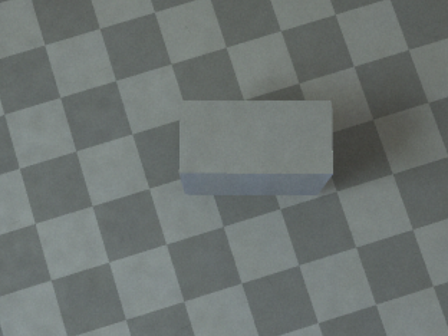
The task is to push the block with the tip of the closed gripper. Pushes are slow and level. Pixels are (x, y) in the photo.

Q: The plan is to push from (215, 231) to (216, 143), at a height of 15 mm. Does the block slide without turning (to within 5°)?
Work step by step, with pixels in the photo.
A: In the photo, it goes mostly up.
The center of mass is at (253, 151). Projected to the push's height, it's at (252, 155).
The push's line passes left of the center of mass.
Pushing up, left of the center of mass, turns it clockwise.
Answer: No
